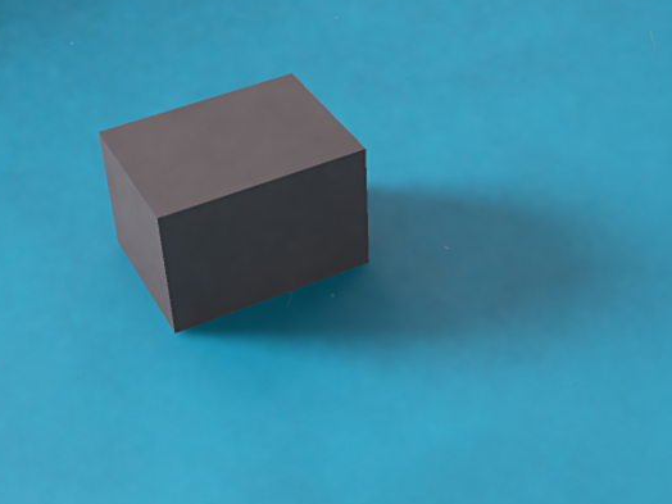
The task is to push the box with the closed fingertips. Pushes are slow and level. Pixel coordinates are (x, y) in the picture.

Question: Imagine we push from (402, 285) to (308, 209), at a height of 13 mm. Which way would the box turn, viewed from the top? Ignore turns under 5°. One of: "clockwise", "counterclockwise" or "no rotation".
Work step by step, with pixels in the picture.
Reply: In the picture, it goes mostly left.
The center of mass is at (235, 198). Projected to the push's height, it's at (239, 232).
The push's line passes above the center of mass.
Pushing left, above the center of mass, turns it counterclockwise.
Answer: counterclockwise
